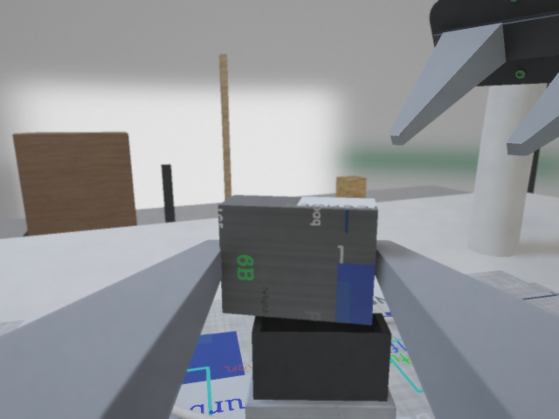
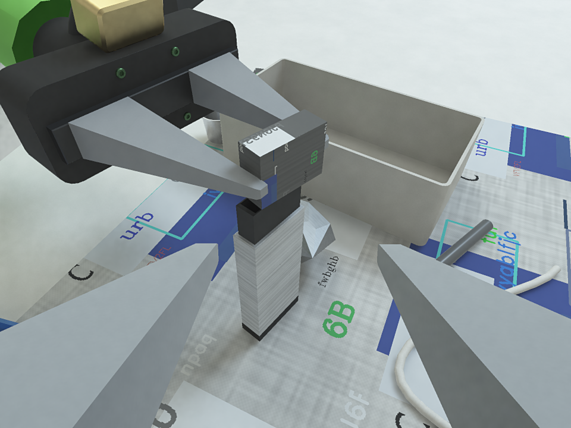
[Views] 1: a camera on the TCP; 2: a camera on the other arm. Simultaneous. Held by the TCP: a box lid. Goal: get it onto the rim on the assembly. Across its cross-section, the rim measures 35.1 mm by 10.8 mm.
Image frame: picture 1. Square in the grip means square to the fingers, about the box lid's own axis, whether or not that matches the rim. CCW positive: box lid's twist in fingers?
-7.8°
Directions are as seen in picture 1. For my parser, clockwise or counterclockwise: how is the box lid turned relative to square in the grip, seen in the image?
clockwise
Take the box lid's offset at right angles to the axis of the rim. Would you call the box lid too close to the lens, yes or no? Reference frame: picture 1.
No
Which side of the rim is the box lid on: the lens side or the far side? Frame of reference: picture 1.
the far side
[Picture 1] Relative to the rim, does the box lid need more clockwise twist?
No.
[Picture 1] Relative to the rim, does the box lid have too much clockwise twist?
Yes.
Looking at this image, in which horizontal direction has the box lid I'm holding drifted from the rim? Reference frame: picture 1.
To the left.
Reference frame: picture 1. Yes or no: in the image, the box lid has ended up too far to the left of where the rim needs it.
Yes
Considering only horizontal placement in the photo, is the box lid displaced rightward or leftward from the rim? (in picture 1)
It's displaced leftward.
